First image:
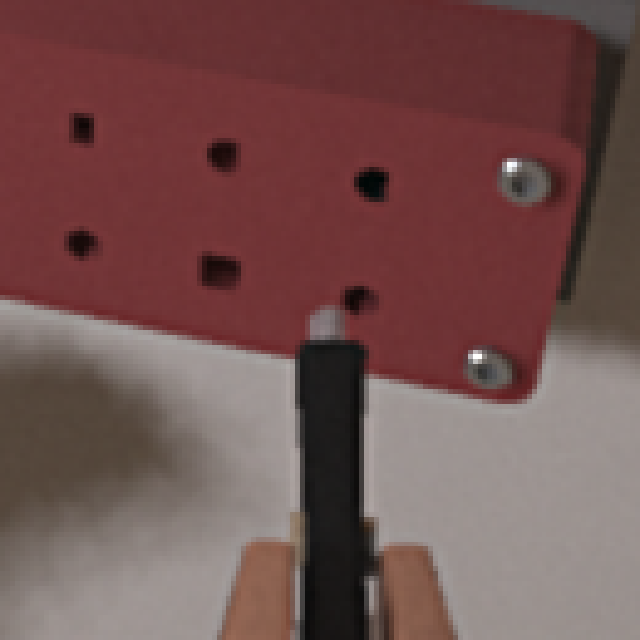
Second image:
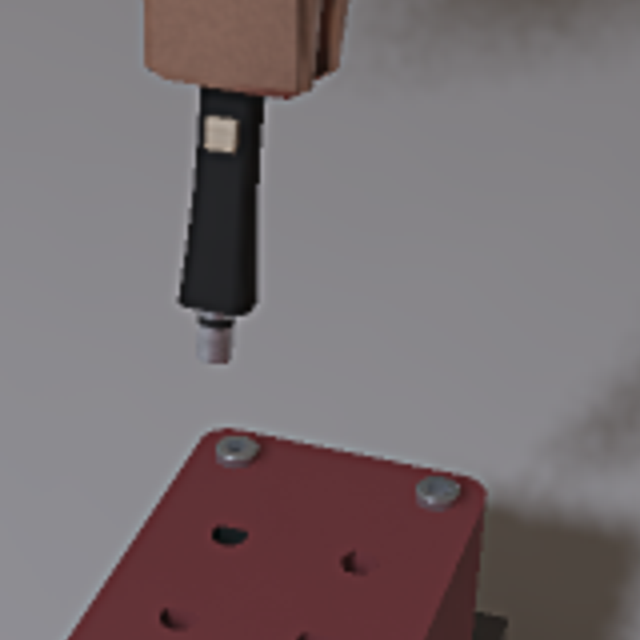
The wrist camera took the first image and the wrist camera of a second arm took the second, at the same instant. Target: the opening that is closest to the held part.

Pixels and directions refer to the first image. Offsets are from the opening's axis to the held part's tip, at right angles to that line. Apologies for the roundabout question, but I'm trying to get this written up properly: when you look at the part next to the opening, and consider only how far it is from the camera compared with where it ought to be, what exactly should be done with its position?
Move it farther from the camera
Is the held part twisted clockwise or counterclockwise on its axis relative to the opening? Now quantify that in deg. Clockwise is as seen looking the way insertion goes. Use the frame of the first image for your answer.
Hard to tell from this view: probably between 17° clockwise and 14° counterclockwise. A closer look or another angle would help.
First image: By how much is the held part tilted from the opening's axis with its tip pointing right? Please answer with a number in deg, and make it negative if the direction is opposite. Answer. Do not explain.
-12
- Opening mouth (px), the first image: x=375, y=185
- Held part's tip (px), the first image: x=330, y=322
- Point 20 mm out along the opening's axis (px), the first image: x=337, y=310
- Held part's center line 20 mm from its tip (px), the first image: x=332, y=498
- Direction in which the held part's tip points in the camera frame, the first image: [0.01, -0.57, 0.82]
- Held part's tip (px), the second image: x=213, y=357
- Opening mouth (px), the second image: x=229, y=534
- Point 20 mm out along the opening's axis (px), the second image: x=226, y=387
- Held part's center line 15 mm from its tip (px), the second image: x=223, y=219
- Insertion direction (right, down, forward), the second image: [0.00, 0.74, 0.68]
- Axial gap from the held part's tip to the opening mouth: 23.4 mm
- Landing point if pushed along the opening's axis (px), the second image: x=218, y=532
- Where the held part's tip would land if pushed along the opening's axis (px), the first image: x=376, y=174
